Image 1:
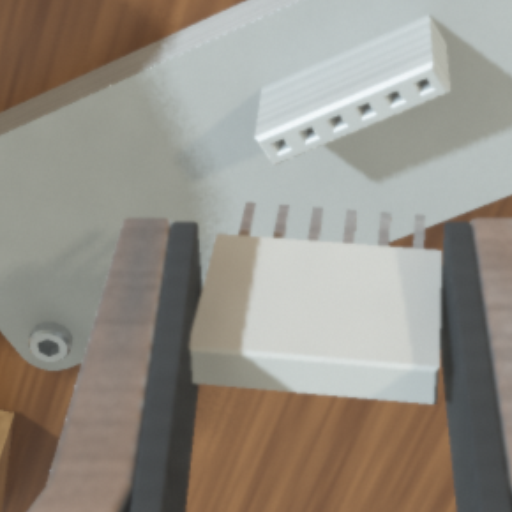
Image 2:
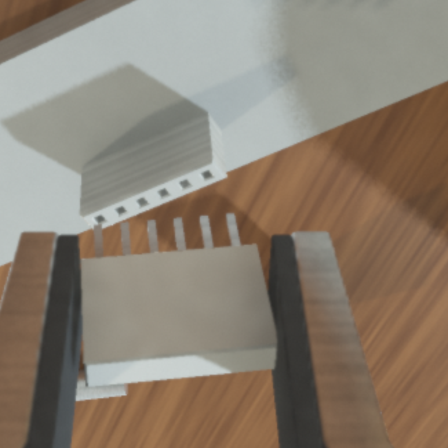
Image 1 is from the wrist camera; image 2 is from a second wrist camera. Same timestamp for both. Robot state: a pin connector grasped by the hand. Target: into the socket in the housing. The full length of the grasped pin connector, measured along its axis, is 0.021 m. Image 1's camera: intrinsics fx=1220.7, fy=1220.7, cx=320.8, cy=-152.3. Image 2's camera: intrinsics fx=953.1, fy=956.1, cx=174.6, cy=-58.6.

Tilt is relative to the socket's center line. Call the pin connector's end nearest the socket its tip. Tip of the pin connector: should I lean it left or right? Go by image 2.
Right.
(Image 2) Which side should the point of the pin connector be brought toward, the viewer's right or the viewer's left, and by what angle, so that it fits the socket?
The viewer's right, 4°
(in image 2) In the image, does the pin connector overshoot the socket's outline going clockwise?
Yes.
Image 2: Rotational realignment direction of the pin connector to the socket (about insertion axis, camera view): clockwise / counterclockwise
counterclockwise
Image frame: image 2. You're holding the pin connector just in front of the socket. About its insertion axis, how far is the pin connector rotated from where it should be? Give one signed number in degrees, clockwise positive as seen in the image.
+29°
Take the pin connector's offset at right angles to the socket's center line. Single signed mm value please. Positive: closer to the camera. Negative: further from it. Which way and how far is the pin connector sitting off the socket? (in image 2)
5.3
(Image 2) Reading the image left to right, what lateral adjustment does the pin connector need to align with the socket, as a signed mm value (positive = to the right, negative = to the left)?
-1.5 mm
